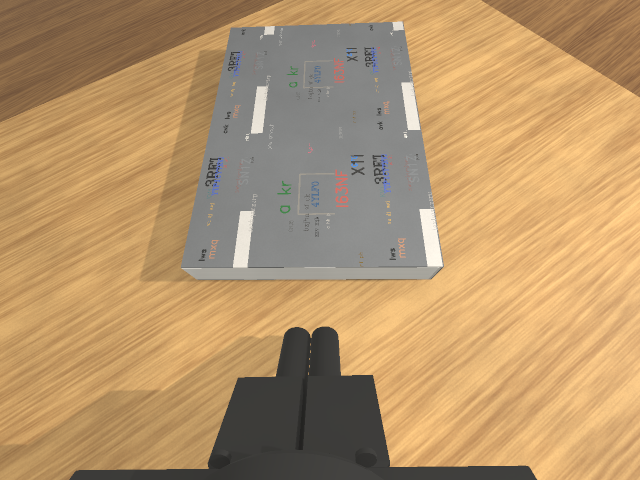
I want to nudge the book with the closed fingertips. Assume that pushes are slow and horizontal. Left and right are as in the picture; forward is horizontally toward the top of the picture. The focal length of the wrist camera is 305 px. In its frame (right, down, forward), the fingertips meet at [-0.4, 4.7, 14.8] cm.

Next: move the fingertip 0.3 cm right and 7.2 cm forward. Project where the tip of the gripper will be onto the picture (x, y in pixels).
[318, 208]

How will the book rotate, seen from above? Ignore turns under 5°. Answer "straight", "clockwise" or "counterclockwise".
straight
